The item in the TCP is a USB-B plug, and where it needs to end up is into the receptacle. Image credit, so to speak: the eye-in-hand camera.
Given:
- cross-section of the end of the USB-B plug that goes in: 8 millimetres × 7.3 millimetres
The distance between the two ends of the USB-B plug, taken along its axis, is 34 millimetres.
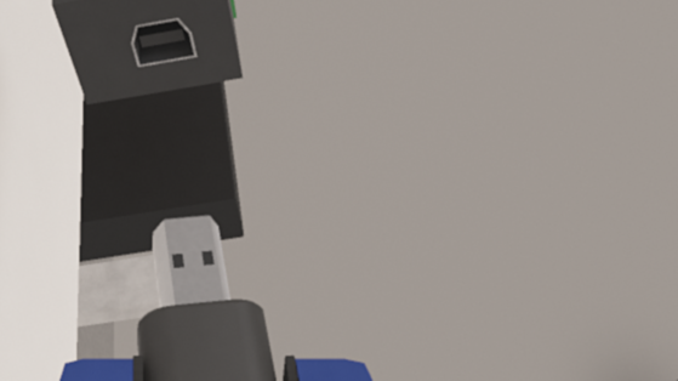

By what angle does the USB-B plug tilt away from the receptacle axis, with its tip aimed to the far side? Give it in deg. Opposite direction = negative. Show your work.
If it were straight, the USB-B plug would be seen about 54° from end-on
It's seen about 63° from end-on
Its tail end leans 63 - 54 = 9° to the far side, so its tip points to the near side
Answer: -9

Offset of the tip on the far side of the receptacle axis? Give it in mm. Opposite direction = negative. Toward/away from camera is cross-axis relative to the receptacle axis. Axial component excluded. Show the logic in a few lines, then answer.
Tip at (185, 230), receptacle at (162, 42)
Gap along the axis ≈ 33.8 mm
Pushed straight in, it lands at (169, 42)
Its miss has a component of 1.2 px to the far side
Scale that way ≈ 4.98 px/mm
Offset = 1.2 / 4.98 = 0.2 mm
Answer: 0.2

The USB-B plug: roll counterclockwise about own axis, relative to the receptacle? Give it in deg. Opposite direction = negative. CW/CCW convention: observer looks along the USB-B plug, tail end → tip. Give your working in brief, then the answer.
Across its tip, its midline runs from (152, 233) to (217, 227)
Matched to the receptacle, that would run from (153, 236) to (217, 224)
So it's rolled about 12° clockwise
Answer: -12

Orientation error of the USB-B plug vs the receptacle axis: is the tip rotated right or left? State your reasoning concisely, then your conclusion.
Tip at (185, 230)
10 mm back along its center line: (196, 306)
If it were straight, that would be at (191, 300)
The difference has a component of 4.9 px right
At about 8.58 px/mm, that's 4.9 / 8.58 = 0.6 mm
Its tail end leans asin(0.6 / 10) = 3° that way, so its tip points left
Answer: left

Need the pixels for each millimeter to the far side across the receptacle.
5.0

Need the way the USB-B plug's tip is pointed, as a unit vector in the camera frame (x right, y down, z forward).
[-0.11, -0.79, 0.60]
